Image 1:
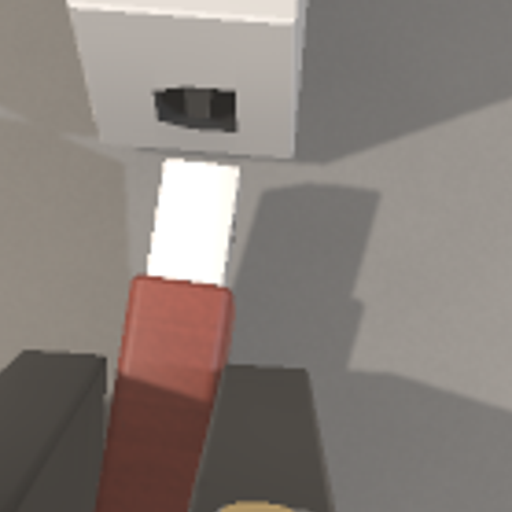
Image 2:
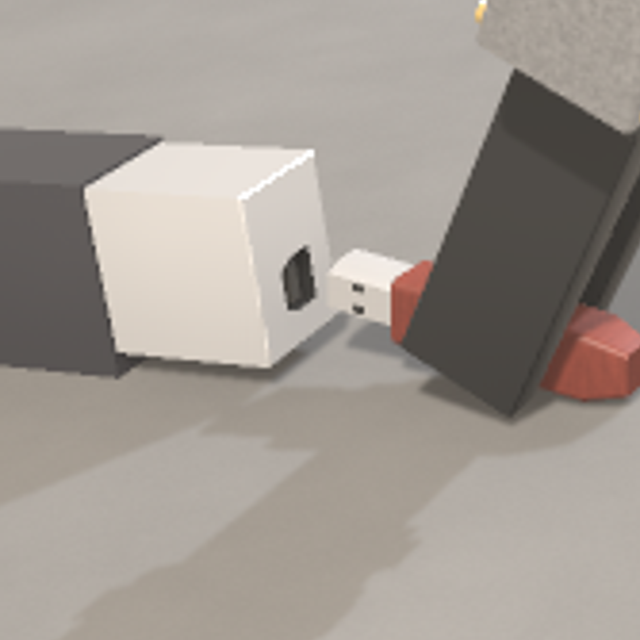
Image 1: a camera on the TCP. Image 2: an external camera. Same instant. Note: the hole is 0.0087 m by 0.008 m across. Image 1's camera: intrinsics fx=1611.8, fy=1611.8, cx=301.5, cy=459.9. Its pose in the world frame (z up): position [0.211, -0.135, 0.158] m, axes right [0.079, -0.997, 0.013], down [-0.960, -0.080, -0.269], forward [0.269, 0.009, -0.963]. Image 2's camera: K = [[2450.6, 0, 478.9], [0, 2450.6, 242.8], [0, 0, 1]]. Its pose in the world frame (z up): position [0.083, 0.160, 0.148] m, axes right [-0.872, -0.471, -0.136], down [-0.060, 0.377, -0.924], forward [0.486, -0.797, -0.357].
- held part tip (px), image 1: (204, 171)
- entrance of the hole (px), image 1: (195, 109)
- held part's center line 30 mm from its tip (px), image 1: (157, 473)
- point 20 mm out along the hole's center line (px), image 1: (175, 297)
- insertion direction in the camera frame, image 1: [0.08, -0.96, 0.27]
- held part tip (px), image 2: (340, 280)
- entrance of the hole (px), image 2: (298, 280)
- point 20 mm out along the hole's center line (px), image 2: (411, 290)
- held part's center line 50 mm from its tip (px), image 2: (632, 367)
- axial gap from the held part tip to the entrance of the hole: 0.007 m
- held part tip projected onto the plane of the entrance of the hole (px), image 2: (303, 277)
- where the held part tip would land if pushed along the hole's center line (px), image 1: (210, 110)
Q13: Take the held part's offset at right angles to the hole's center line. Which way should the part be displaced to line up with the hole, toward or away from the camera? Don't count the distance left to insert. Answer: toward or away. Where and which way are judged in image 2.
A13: toward
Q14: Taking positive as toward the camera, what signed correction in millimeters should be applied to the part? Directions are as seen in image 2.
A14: +1 mm
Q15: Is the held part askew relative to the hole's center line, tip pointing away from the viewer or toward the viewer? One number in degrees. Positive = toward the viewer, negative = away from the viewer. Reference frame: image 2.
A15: 0.7
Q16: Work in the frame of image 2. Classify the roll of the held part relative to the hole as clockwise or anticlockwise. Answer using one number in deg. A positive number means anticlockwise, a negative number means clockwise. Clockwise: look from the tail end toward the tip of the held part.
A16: -1.1
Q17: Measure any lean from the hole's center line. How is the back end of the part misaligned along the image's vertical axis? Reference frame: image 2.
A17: Tilted down
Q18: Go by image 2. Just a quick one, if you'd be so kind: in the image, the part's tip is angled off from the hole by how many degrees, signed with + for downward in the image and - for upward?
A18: -10.3°
